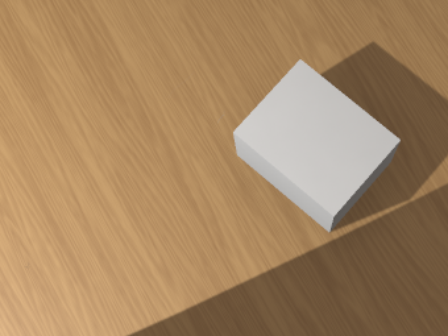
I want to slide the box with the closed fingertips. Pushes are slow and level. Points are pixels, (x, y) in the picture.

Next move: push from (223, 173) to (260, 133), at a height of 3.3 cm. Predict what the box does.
It slides, and turns clockwise by about 20° (seen from above).
